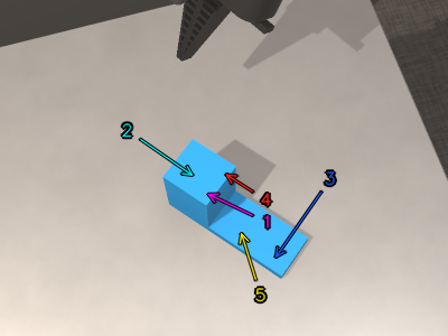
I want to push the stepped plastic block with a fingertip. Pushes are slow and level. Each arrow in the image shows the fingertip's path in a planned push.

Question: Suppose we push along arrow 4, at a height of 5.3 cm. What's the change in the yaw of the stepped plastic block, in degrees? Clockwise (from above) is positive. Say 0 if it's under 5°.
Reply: -13
